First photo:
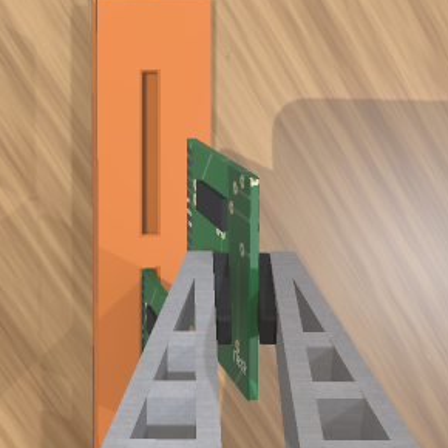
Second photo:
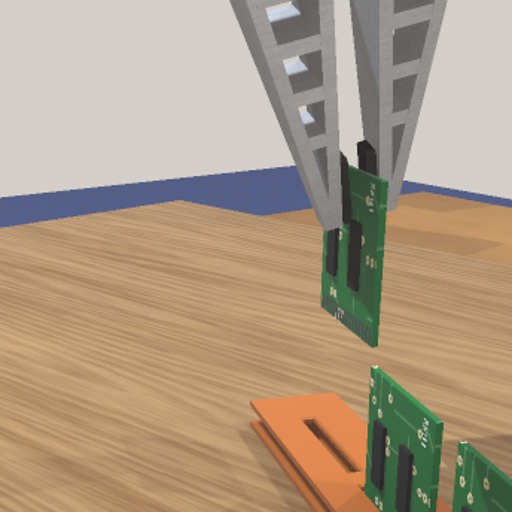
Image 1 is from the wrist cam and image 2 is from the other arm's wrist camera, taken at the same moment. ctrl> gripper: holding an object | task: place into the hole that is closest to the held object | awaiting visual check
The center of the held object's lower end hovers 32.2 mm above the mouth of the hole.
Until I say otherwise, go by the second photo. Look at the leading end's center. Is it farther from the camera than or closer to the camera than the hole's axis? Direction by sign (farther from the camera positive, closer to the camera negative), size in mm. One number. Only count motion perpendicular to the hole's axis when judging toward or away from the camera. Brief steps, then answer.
The second photo: leading end at [347, 325], hole at [330, 442]
The first photo: leading end at [190, 228], hole at [150, 153]
Let g be the gap along the axis, d the offset away from the second photo's camera, and s the offset to the right in the second photo
s ≈ 3.2 mm
In the second photo it looks 26.8 mm out along the axis: 0.92 g + 0.39 d = 26.8
In the first photo it looks 5.6 mm across the axis (down is positive): -0.93 d - 0.36 s = 5.6
Solving: g = 32.2 mm, d = -7.3 mm
Answer: -7.3

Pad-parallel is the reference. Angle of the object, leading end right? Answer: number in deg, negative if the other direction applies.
-15

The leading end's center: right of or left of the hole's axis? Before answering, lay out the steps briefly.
Leading end at [347, 325], hole at [330, 442]
Gap along the axis ≈ 32.2 mm
Pushed straight in, it lands at [342, 454]
Its miss has a component of 12.9 px right
Scale that way ≈ 4.05 px/mm
Offset = 12.9 / 4.05 = 3.2 mm
Answer: right
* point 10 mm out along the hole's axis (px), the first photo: [160, 162]
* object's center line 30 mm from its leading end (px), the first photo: [243, 280]
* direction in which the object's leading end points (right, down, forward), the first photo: [-0.26, -0.06, 0.96]
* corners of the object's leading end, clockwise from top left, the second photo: [320, 306], [326, 306], [377, 347], [370, 347]
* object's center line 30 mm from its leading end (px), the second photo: [354, 190]
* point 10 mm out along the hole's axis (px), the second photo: [331, 405]
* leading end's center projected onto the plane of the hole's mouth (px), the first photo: [152, 189]
